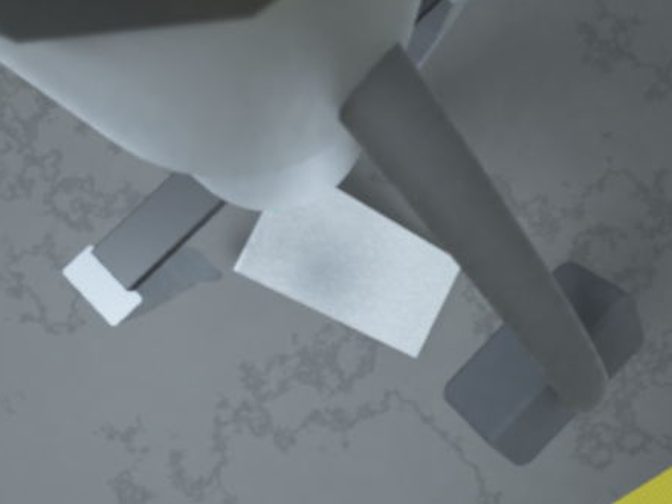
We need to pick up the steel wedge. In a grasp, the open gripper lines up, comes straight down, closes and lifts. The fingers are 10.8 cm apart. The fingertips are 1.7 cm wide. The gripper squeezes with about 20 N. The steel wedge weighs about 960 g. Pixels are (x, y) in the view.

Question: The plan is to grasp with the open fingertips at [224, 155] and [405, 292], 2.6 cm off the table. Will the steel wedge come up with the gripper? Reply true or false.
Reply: false
